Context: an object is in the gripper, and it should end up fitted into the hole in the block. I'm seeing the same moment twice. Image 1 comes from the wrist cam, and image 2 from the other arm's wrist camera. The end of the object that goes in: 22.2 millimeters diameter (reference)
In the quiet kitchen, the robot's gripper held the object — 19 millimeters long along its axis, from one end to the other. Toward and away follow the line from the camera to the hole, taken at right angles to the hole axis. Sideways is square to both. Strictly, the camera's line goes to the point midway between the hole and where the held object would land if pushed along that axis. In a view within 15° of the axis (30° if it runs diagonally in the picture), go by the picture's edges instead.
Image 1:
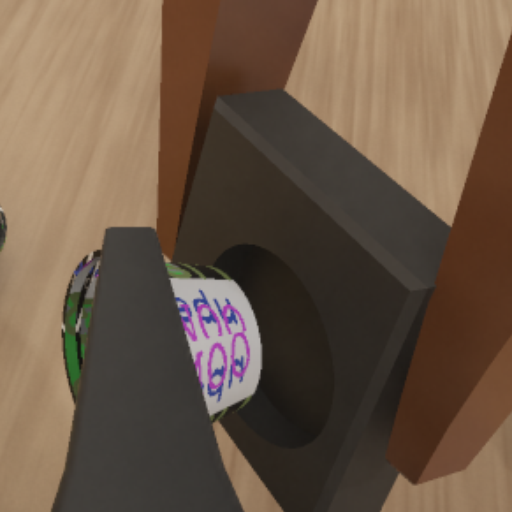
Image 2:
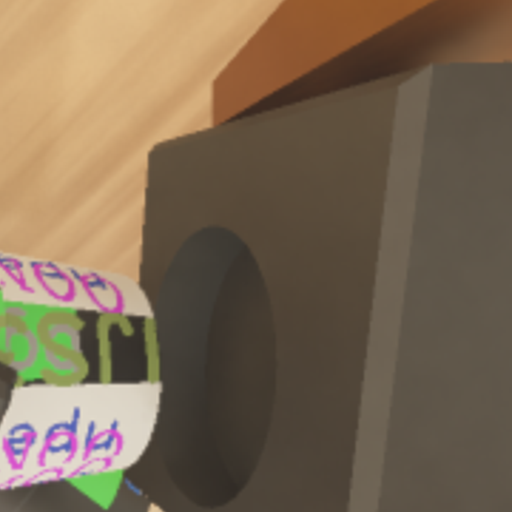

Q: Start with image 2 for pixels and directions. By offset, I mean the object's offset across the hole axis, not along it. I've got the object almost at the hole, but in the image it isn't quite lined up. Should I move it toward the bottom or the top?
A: top

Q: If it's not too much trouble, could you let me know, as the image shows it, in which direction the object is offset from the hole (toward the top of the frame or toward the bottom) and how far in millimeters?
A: Toward the bottom of the frame, 0.8 mm

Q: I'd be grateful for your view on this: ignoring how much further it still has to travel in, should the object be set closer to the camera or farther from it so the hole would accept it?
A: farther

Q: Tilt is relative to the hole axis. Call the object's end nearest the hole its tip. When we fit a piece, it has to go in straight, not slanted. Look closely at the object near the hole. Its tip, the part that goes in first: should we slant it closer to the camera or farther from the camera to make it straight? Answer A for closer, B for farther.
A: A

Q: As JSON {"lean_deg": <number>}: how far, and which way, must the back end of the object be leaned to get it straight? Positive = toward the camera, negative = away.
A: {"lean_deg": -5.2}
